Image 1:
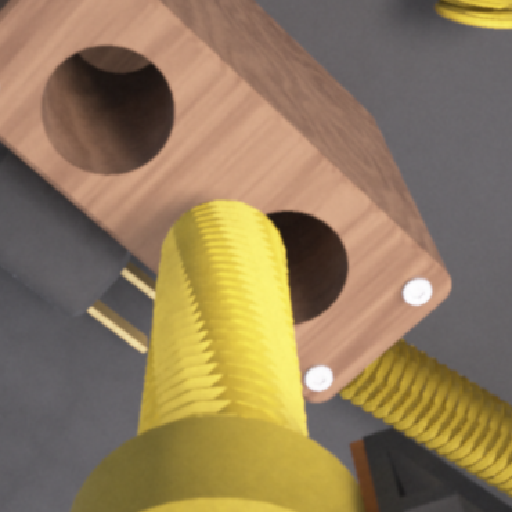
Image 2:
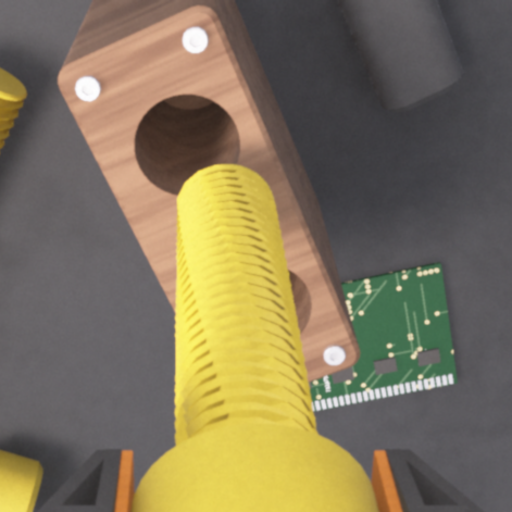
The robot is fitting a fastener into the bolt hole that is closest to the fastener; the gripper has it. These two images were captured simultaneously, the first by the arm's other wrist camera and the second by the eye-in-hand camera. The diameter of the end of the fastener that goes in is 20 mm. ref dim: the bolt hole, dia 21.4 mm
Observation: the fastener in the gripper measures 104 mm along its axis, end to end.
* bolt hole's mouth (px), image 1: (284, 269)
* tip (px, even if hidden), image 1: (222, 256)
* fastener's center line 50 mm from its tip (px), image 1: (221, 391)
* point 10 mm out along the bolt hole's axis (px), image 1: (290, 295)
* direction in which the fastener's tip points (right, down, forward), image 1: [0.05, -0.39, 0.92]
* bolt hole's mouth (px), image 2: (187, 146)
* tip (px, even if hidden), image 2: (226, 207)
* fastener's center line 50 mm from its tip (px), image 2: (238, 351)
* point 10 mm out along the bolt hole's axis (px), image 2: (186, 163)
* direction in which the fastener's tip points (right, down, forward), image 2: [-0.02, -0.55, 0.84]
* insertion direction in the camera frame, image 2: [0.00, -0.48, 0.88]
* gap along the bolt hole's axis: 8.1 mm
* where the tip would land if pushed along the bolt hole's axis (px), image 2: (225, 192)
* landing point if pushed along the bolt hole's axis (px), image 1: (220, 236)
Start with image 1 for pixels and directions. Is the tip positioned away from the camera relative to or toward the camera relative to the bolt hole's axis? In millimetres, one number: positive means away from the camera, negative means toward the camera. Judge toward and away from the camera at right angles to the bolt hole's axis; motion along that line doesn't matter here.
-7.9
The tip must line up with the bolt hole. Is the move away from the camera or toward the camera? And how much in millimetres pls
away, 7.9 mm
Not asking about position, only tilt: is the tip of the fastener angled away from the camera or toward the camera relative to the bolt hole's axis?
away
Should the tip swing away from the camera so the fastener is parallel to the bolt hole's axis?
no
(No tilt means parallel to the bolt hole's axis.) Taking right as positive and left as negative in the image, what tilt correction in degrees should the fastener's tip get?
-2°
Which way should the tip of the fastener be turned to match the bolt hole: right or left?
Left
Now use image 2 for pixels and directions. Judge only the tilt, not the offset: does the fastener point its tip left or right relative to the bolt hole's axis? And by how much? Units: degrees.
left, 1°
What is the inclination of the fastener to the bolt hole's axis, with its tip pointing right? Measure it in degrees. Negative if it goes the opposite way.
-1
